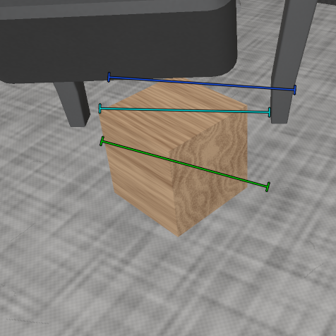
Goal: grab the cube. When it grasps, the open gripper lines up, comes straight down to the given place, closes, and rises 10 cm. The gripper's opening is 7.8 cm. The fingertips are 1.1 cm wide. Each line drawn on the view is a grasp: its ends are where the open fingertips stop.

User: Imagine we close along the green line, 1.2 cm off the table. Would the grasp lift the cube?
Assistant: Yes.
